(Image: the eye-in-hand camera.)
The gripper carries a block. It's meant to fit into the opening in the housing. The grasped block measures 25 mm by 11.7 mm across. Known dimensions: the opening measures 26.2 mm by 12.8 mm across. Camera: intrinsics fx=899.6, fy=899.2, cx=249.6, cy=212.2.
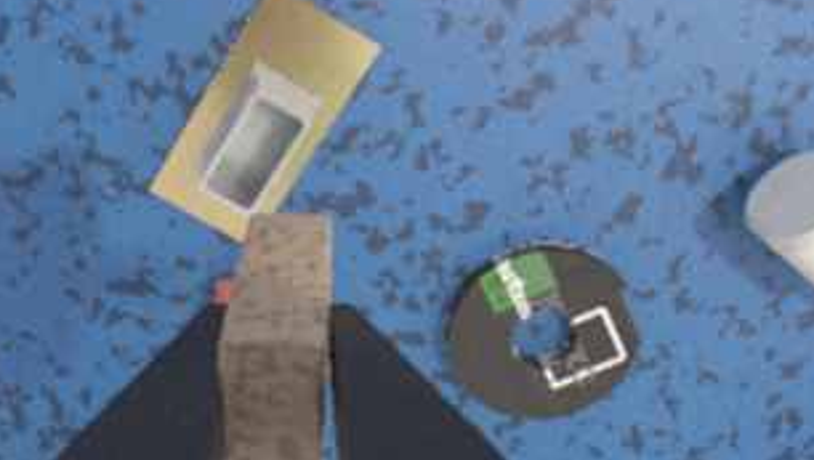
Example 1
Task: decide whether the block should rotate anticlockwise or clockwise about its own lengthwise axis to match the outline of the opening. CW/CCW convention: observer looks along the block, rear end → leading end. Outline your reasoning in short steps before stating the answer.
Across its leading end, its midline runs from [250, 287] to [330, 291]
Matched to the opening, that would run from [256, 270] to [324, 308]
So it's rolled about 31° anticlockwise
Final answer: clockwise
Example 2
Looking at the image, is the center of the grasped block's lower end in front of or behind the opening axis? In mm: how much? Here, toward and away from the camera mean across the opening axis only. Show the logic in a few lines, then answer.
Leading end at [290, 289], opening at [254, 155]
Gap along the axis ≈ 86.4 mm
Pushed straight in, it lands at [285, 131]
Its miss has a component of 25.3 px toward the viewer
Scale that way ≈ 4.06 px/mm
Offset = 25.3 / 4.06 = 6.2 mm
Final answer: 6.2 mm in front
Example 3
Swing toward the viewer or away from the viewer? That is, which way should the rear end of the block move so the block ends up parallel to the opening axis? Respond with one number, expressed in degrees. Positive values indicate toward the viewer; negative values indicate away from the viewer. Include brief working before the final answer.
Leading end at [290, 289]
30 mm back along its center line: [272, 425]
If it were straight, that would be at [293, 402]
The difference has a component of 25.2 px away from the viewer
At about 7.41 px/mm, that's 25.2 / 7.41 = 3.4 mm
Its rear end leans asin(3.4 / 30) = 7° that way, so its leading end points toward the viewer
Final answer: +7
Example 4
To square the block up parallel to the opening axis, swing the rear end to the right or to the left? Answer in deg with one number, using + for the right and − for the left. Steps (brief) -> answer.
Leading end at [290, 289]
30 mm back along its center line: [272, 425]
If it were straight, that would be at [293, 402]
The difference has a component of 20.1 px to the left
At about 8.66 px/mm, that's 20.1 / 8.66 = 2.3 mm
Its rear end leans asin(2.3 / 30) = 4° that way, so its leading end points to the right
Final answer: +4
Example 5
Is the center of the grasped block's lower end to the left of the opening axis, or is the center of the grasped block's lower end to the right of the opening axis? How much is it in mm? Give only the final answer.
7.3 mm right
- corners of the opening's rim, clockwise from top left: [259, 95], [305, 123], [249, 212], [203, 186]
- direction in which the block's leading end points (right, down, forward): [0.11, -0.45, 0.88]
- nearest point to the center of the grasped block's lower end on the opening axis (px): [239, 325]
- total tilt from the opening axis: 8 degrees
